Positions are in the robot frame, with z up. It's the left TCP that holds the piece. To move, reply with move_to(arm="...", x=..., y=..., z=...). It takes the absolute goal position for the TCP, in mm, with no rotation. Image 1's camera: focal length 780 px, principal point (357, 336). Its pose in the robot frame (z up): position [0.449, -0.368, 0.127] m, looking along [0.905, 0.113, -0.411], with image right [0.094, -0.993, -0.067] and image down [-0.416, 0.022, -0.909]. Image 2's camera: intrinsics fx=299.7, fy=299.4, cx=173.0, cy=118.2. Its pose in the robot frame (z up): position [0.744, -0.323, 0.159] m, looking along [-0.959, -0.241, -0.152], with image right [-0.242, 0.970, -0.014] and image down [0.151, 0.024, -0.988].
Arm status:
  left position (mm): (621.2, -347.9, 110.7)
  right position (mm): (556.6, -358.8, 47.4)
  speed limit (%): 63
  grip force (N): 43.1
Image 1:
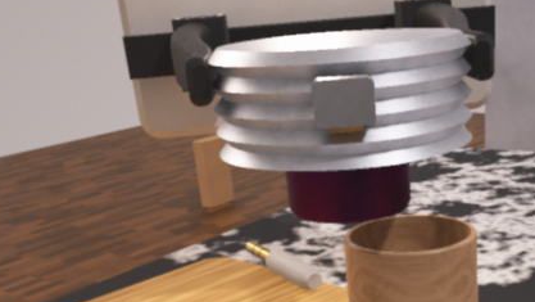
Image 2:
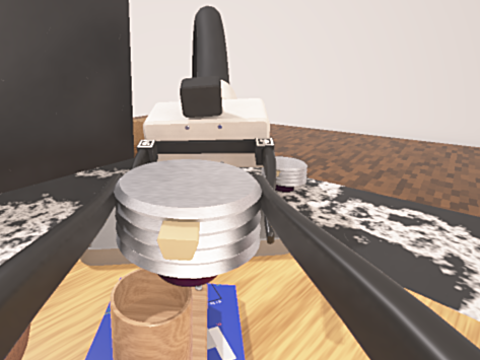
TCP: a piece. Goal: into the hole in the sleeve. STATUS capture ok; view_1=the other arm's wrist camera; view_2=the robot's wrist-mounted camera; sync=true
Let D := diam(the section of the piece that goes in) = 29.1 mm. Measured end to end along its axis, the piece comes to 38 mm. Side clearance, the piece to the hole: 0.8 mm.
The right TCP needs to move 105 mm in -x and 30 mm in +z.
move_to(arm="right", x=451.6, y=-358.8, z=77.4)

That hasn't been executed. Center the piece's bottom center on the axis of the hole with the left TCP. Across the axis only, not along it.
move_to(arm="left", x=629.1, y=-361.5, z=110.7)
